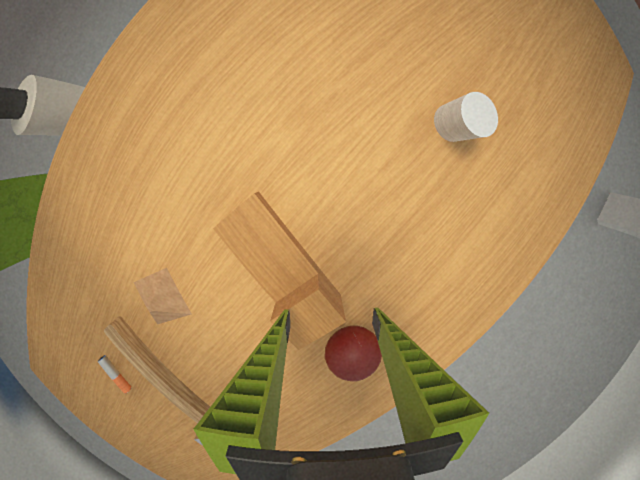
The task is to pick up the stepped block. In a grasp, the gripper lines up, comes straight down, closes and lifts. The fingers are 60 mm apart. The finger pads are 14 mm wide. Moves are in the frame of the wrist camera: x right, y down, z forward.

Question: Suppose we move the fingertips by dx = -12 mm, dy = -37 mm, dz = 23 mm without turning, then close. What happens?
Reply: The fingers miss it, and close on air.

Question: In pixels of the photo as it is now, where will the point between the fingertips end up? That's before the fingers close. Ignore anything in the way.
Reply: [315, 263]

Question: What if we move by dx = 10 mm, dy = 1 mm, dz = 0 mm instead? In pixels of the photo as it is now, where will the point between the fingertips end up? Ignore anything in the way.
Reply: [345, 319]

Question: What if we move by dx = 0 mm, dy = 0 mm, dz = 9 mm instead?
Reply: [331, 314]

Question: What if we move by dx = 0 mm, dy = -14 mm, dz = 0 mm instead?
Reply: [331, 298]

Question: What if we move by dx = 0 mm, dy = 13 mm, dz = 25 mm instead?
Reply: [330, 324]

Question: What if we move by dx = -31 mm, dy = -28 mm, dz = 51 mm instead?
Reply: [295, 270]

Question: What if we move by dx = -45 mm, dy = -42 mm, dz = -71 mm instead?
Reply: [236, 271]

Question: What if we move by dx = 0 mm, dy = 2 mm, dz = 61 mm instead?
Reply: [328, 301]

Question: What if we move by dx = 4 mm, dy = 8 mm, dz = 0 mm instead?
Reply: [337, 327]
